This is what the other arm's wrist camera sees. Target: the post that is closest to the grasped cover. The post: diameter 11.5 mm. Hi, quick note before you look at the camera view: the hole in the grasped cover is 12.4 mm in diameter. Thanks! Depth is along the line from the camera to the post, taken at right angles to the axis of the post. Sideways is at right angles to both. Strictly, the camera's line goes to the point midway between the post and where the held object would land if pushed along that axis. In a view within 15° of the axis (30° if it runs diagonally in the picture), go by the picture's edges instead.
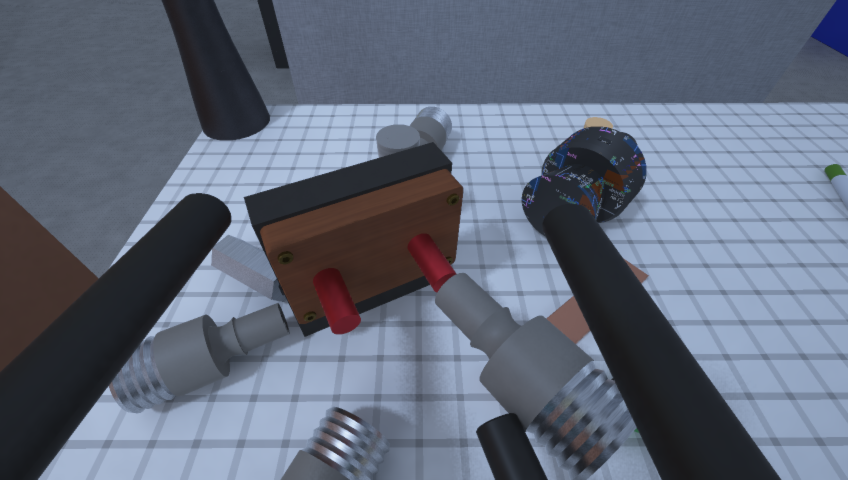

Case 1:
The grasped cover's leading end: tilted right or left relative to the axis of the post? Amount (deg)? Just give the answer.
left, 10.8°
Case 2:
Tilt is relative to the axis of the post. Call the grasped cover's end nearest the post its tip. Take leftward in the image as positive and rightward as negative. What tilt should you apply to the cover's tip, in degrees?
-10.8°
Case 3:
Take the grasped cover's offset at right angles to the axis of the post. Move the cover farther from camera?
Yes
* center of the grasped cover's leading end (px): (451, 289)
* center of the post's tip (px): (445, 283)
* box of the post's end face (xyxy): [433, 273, 458, 292]
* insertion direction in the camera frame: [-0.45, -0.67, 0.60]
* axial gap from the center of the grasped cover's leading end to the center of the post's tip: 5.3 mm
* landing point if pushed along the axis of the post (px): (444, 279)
